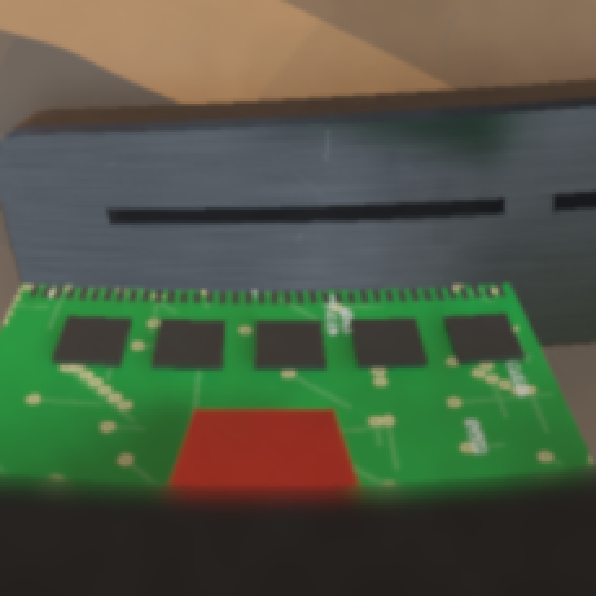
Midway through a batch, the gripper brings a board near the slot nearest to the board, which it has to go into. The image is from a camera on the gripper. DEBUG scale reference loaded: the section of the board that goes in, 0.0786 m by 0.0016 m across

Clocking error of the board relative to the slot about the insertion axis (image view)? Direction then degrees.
CW 7.4 deg

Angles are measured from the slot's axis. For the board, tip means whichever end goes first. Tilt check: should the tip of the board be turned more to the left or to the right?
right

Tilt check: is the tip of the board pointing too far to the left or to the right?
left

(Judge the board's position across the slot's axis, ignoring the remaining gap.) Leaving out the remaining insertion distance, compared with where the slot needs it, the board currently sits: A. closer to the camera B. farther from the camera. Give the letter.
A

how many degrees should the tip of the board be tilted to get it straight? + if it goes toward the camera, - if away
+5.0°

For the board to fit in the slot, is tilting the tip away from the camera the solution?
No

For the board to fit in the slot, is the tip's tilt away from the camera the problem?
Yes
